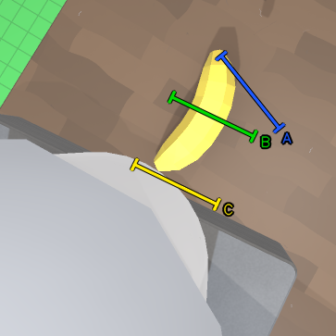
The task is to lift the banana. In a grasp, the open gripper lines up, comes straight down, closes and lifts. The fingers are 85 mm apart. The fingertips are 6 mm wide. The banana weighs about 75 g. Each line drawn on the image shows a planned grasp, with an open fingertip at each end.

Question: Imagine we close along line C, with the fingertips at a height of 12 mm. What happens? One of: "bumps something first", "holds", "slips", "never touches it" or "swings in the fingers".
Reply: never touches it
